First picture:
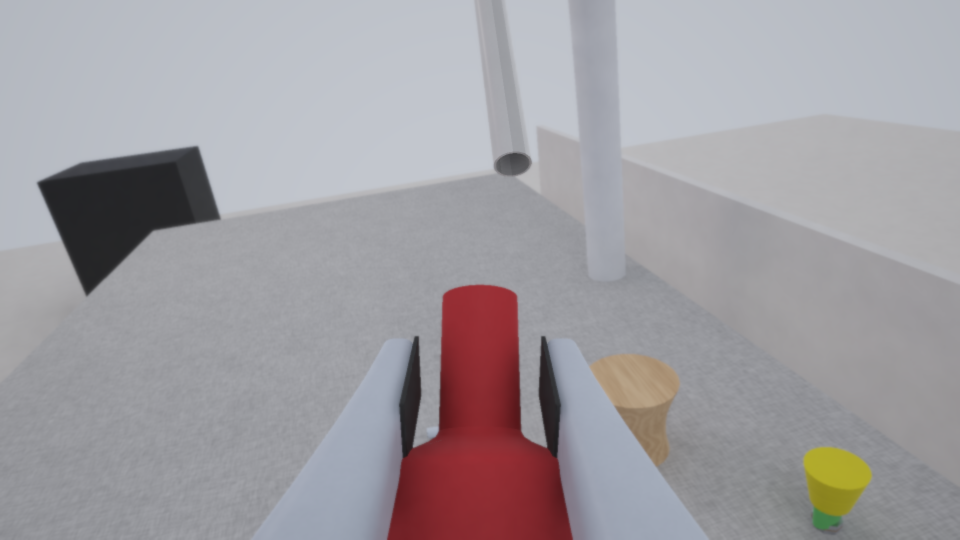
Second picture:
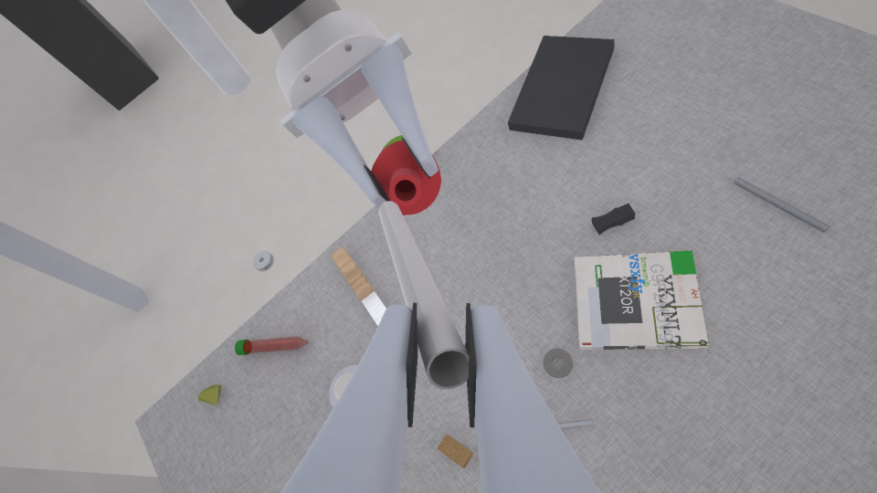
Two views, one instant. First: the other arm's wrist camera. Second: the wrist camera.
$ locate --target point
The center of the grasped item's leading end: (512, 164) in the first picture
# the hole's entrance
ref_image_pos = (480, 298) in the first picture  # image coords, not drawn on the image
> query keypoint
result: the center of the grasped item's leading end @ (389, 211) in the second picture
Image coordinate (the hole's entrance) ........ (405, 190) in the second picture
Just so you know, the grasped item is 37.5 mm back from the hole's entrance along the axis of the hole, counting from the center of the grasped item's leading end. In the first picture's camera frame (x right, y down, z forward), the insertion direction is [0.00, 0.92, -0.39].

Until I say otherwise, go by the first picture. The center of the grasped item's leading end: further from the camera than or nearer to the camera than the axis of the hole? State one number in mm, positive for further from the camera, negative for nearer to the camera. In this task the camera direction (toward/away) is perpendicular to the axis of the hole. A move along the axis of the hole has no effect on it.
-0.7
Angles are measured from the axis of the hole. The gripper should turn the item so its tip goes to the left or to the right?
So the tip goes to the left.
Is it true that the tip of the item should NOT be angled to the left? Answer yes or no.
no
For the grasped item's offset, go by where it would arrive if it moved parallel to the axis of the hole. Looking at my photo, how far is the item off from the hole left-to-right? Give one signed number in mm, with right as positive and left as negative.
+8.7 mm
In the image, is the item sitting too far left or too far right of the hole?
Right
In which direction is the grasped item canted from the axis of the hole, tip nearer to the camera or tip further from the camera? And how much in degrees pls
Nearer, 6 degrees
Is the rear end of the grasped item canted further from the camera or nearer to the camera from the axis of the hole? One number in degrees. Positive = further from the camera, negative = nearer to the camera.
+6
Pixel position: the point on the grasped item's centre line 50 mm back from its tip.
(495, 39)
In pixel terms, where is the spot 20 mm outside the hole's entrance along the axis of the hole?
(480, 224)
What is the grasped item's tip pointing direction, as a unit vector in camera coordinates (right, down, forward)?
[0.08, 0.87, -0.49]
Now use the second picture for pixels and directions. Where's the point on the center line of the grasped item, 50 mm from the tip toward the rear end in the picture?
(400, 241)
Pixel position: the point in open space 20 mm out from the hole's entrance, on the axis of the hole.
(405, 196)
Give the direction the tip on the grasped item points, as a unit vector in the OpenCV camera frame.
[-0.18, -0.30, 0.94]
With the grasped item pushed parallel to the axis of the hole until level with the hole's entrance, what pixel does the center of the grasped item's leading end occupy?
(391, 197)
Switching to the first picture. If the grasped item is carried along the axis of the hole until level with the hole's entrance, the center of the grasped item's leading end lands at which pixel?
(516, 297)
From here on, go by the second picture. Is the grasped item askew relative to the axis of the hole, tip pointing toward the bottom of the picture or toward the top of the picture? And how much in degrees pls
Up, 2 degrees
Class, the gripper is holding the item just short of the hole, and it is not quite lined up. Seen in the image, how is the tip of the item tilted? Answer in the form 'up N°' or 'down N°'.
up 2°
